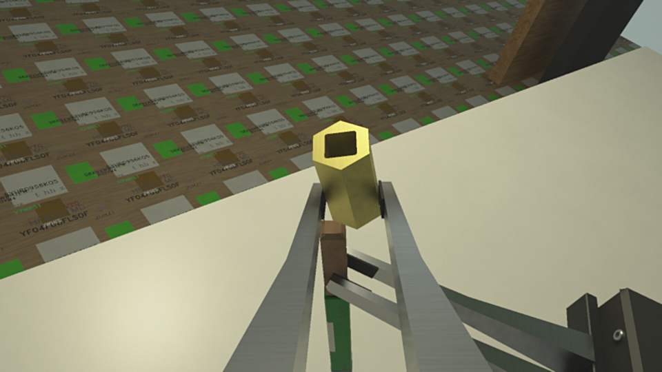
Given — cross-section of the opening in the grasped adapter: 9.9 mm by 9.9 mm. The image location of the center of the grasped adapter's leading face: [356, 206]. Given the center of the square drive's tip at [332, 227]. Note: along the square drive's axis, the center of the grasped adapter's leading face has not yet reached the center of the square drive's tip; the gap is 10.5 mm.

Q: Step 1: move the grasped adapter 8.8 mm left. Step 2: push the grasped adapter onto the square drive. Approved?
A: Not yet. Tilt the grasped adapter's tail end 8° right and 8° away from the camera, pivoting on its leading end. Then make that move, and slide it straight on.

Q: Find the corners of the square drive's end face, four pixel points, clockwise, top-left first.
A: [322, 219], [343, 218], [343, 235], [321, 235]

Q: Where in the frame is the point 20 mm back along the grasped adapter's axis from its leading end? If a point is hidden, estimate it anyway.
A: [347, 172]

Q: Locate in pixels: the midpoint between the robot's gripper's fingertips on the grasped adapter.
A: [352, 190]

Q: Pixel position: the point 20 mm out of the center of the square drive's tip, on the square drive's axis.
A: [330, 189]

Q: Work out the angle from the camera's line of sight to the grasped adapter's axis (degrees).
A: 35

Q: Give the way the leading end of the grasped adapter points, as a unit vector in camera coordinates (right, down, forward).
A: [0.18, 0.59, 0.79]

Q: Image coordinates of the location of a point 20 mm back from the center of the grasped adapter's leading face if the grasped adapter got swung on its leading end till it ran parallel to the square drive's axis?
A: [355, 165]
